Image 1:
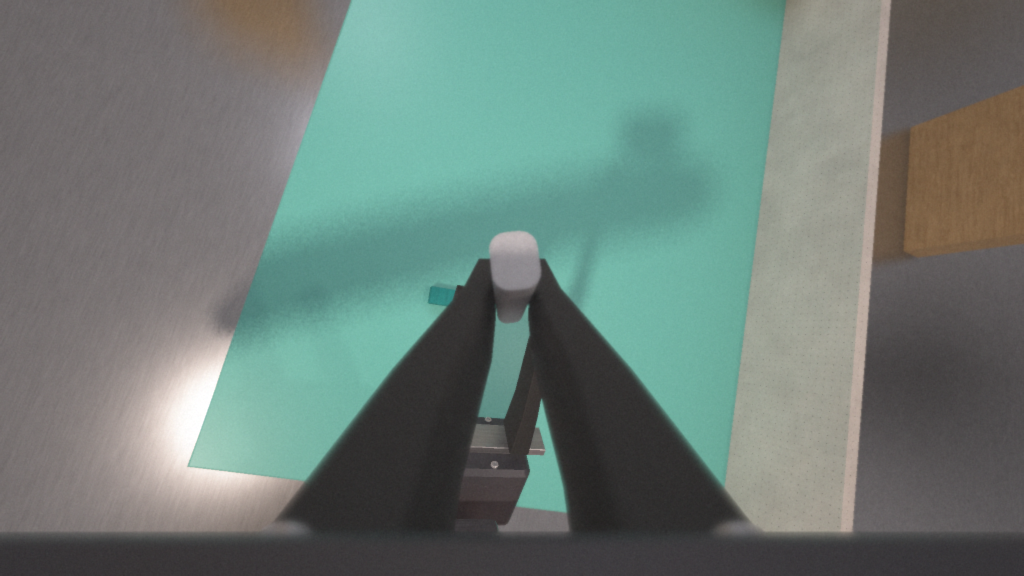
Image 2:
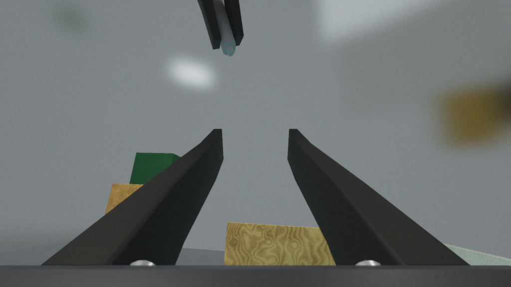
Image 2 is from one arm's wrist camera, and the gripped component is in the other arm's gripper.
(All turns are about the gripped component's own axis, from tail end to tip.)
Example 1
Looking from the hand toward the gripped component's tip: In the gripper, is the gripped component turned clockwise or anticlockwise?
anticlockwise
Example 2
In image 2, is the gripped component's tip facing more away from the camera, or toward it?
toward
